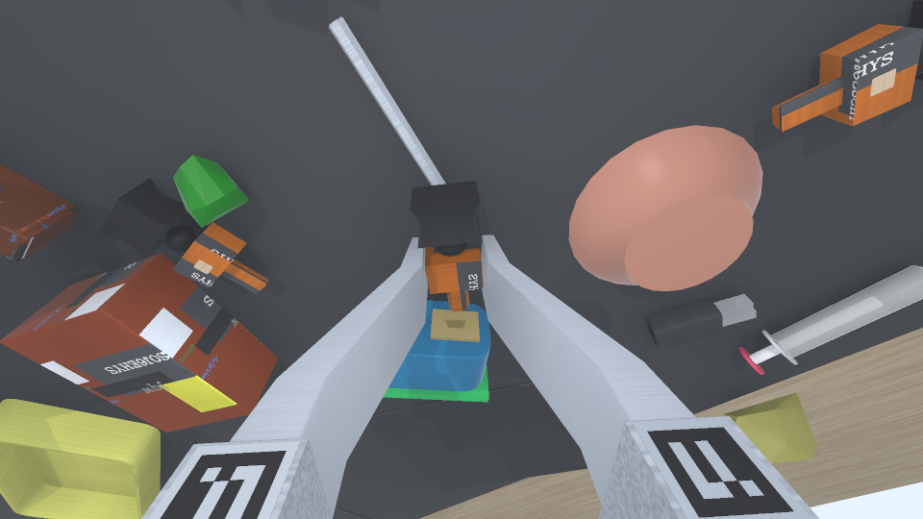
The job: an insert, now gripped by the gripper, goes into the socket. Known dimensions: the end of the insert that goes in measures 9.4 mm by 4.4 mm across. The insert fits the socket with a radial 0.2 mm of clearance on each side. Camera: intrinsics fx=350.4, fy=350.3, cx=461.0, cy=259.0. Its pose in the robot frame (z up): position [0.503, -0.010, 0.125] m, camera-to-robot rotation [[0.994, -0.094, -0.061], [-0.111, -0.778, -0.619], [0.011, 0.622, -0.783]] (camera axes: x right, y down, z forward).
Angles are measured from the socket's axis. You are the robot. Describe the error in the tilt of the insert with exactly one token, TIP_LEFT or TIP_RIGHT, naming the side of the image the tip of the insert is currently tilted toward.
TIP_RIGHT
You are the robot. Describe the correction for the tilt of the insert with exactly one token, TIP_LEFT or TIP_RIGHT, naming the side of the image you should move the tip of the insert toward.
TIP_LEFT
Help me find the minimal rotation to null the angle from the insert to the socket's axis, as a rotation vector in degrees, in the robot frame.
[0, 0, -11]
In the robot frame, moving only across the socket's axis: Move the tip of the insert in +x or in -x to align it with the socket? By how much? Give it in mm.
1 mm -x
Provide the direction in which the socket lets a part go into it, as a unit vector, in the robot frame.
[-0.22, -0.98, 0.00]
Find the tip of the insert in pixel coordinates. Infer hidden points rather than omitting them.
(459, 308)
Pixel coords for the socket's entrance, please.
(455, 323)
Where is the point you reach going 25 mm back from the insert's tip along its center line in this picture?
(453, 263)
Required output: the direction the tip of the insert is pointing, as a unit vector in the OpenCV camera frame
[0.09, 0.78, 0.61]
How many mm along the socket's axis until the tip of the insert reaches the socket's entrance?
9 mm
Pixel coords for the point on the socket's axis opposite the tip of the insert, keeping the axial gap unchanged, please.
(457, 309)
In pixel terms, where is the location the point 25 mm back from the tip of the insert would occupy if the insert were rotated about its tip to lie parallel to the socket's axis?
(466, 264)
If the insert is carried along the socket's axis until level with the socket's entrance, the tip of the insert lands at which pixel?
(457, 322)
